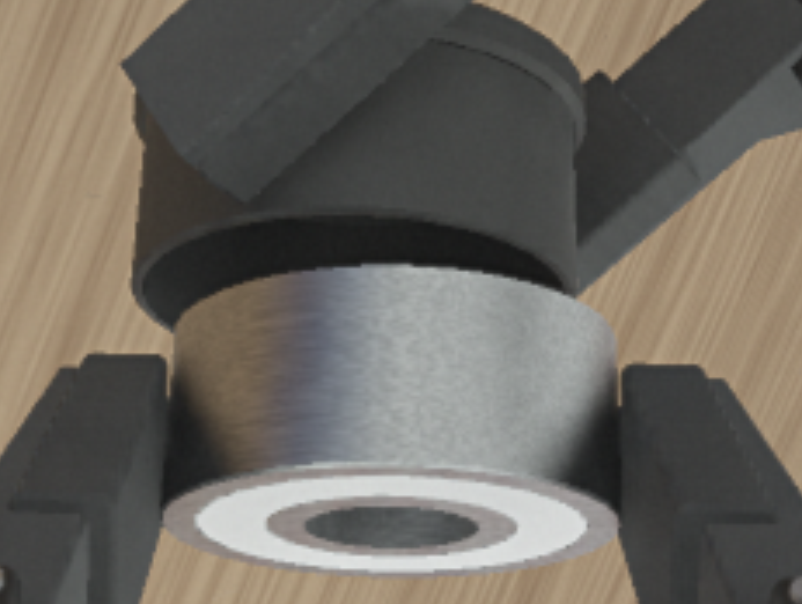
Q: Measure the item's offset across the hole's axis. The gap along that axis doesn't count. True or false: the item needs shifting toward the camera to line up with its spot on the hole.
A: False

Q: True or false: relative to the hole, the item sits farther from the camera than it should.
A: False

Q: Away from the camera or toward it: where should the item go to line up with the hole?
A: Away from it

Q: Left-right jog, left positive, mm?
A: 4 mm
